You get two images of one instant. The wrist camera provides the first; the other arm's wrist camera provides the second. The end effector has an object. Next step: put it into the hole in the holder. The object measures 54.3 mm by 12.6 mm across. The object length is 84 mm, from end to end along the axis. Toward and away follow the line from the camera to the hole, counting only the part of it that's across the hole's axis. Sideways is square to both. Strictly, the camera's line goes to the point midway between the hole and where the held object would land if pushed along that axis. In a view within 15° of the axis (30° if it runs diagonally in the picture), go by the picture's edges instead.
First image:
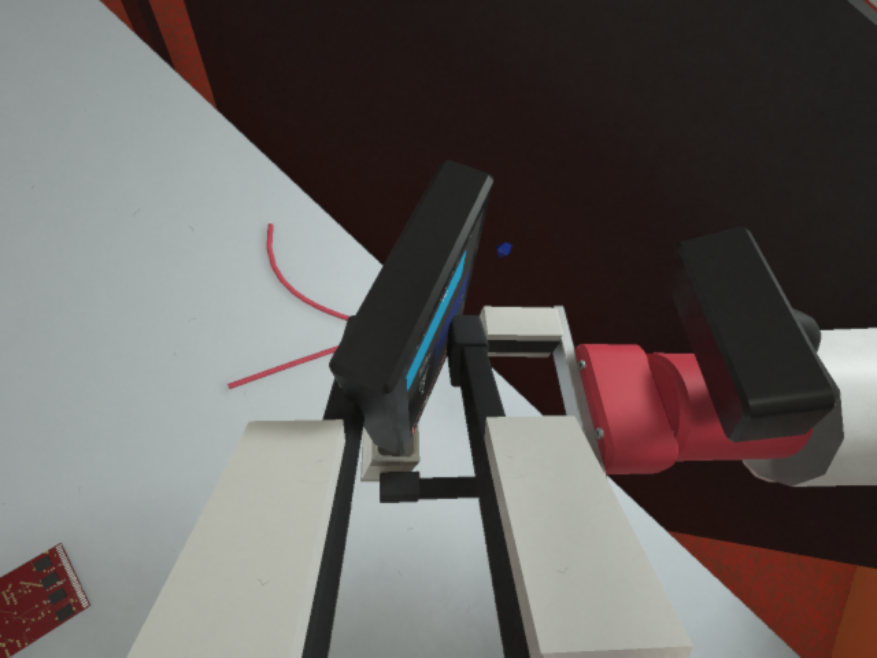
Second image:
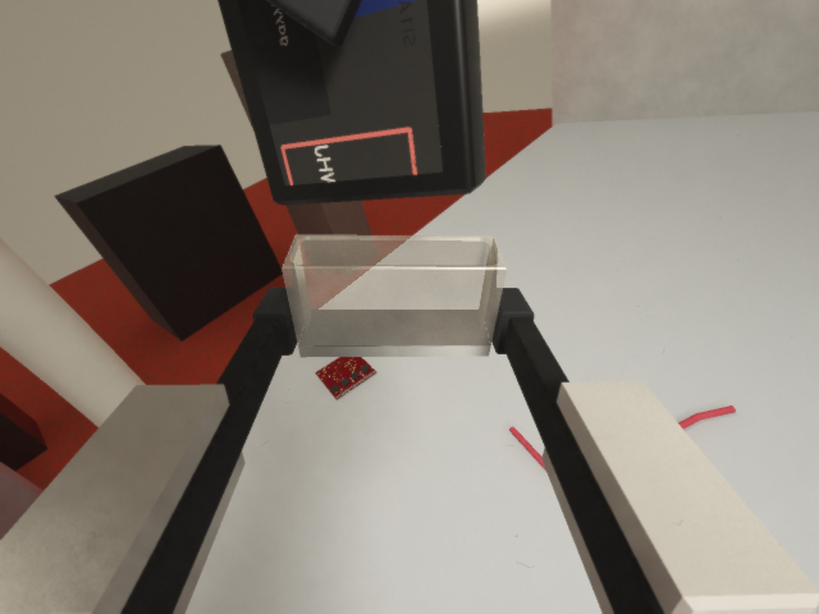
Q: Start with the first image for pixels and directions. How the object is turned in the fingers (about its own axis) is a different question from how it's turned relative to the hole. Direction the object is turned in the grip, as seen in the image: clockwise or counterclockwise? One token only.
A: clockwise

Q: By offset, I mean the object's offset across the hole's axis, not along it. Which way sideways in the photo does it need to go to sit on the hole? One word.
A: left

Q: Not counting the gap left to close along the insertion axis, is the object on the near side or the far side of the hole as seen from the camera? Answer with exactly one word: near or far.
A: near

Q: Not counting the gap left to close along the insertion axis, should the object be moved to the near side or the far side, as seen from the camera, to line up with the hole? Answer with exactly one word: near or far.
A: far

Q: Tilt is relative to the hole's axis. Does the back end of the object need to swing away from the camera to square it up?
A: Yes

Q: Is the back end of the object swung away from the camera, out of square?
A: No

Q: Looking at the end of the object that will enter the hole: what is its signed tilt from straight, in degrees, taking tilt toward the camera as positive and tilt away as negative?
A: -14°

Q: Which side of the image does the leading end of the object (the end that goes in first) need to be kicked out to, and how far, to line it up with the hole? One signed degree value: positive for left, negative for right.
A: 8°

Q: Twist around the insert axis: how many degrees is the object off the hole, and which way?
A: 24°, clockwise

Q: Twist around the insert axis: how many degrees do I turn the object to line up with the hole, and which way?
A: 24°, counterclockwise
